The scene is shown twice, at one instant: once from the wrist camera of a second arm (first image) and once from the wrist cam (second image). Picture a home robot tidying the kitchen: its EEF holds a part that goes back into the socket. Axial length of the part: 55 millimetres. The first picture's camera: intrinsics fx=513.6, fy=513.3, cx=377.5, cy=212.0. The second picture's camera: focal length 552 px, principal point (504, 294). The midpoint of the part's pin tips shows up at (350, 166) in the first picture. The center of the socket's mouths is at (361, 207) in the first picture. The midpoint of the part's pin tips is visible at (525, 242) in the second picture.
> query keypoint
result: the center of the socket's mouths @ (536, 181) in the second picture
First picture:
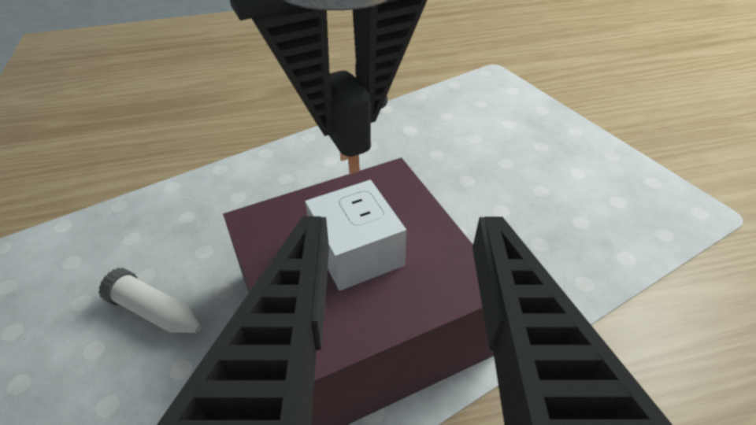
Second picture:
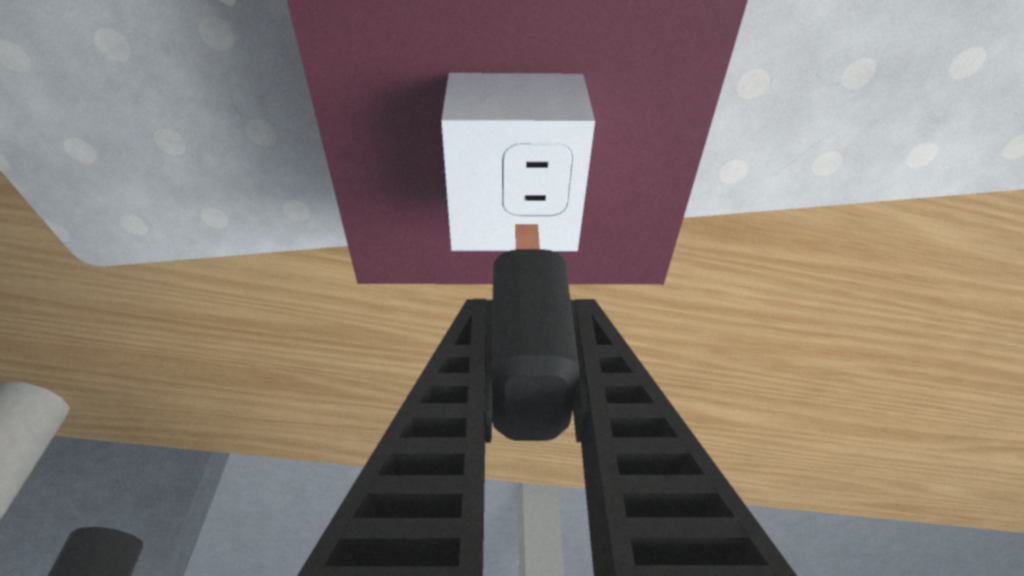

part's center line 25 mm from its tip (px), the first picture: (347, 131)
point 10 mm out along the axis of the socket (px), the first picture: (360, 196)
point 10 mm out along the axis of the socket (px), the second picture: (537, 199)
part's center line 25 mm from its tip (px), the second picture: (528, 308)
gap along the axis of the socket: 34 mm
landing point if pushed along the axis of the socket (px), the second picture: (522, 176)
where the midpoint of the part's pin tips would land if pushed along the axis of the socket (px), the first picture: (352, 207)

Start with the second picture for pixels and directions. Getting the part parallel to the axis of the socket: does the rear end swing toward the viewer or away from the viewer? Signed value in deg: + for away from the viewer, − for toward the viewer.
-1

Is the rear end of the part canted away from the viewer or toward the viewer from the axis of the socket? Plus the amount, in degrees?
away, 1°

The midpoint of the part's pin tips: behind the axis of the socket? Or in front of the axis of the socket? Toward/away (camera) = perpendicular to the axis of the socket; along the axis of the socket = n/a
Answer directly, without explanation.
in front

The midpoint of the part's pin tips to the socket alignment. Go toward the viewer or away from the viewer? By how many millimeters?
away, 3 mm

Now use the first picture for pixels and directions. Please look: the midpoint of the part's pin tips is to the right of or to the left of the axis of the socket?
left

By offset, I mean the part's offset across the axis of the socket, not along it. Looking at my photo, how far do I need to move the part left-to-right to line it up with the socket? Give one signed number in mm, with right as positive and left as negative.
+5 mm
